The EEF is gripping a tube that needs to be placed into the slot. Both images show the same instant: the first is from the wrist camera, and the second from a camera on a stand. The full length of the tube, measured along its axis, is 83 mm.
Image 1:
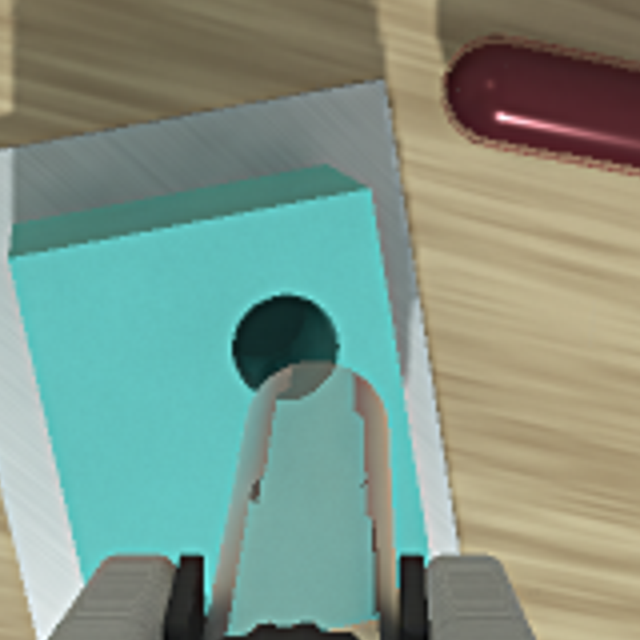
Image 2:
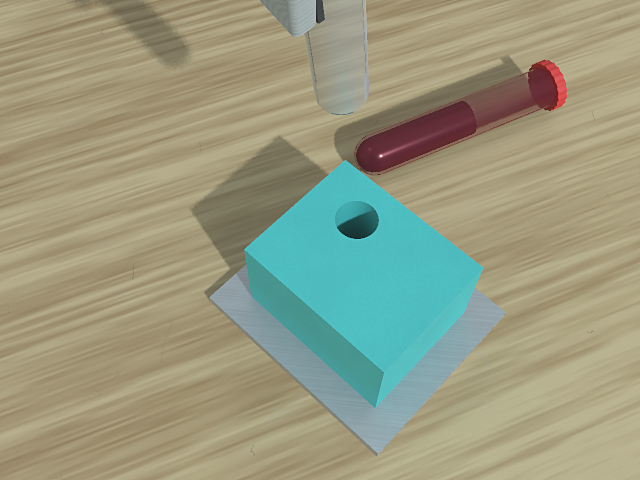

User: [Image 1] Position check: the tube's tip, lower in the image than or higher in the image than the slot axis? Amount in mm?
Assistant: 5.7 mm higher

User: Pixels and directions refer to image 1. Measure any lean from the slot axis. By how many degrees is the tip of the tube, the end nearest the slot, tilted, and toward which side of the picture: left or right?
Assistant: 10° to the right

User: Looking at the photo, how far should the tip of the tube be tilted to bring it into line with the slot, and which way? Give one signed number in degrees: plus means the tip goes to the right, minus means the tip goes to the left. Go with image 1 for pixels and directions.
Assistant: -10°

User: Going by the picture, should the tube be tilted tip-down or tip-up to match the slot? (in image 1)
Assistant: tip-down

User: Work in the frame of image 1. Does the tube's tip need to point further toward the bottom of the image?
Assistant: Yes
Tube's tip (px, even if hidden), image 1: (317, 427)
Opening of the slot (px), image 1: (285, 348)
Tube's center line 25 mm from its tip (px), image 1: (311, 502)
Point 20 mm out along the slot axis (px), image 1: (303, 373)
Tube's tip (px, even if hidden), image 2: (341, 92)
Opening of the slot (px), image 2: (356, 219)
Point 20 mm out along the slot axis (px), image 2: (359, 192)
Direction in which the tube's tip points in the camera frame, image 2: [0.08, 0.32, 0.94]
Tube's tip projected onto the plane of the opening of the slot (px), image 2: (334, 218)
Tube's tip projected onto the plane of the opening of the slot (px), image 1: (244, 314)

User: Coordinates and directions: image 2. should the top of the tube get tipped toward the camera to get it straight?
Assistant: no

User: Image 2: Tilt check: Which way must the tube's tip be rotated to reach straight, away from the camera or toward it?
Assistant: The tip must be rotated 10° toward the camera.
